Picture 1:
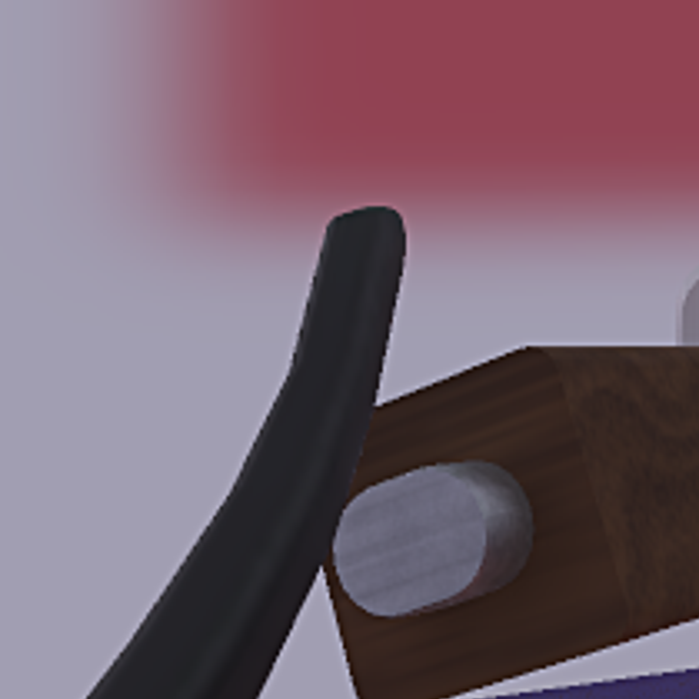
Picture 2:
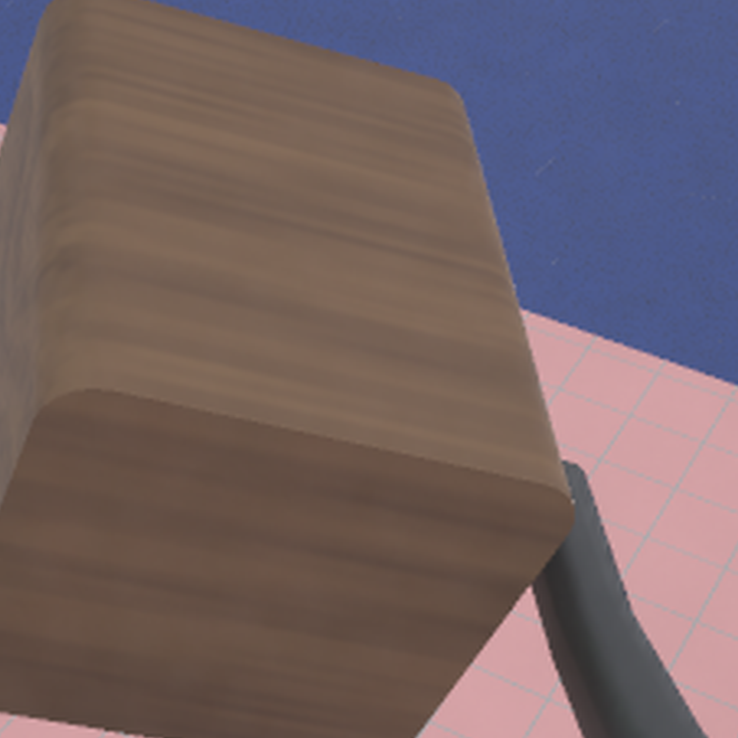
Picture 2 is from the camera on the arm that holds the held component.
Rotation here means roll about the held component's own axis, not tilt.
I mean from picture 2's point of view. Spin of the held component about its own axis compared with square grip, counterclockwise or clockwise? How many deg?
clockwise, 19 deg

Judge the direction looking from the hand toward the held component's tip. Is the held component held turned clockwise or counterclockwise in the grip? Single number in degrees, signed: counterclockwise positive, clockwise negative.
-19

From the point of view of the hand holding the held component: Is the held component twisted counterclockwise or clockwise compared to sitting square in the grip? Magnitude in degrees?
clockwise, 19 deg

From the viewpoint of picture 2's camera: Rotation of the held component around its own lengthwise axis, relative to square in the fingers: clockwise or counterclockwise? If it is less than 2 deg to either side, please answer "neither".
clockwise
